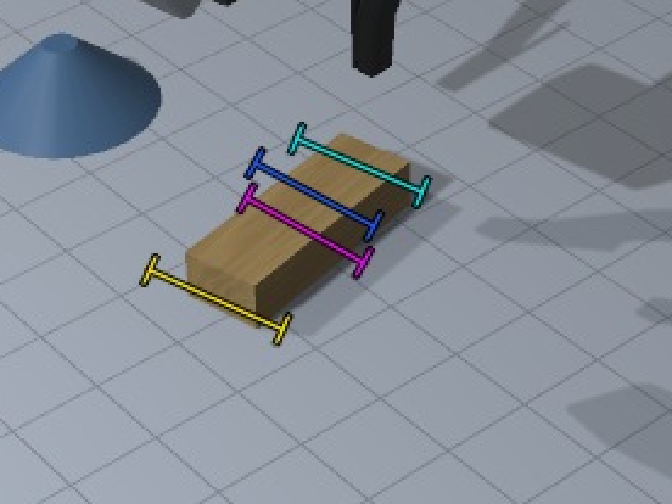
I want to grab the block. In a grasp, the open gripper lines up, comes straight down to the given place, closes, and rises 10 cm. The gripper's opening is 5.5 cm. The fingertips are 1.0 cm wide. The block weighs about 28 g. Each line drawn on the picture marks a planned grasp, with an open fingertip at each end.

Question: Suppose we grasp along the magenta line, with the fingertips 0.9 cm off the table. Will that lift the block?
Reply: Yes
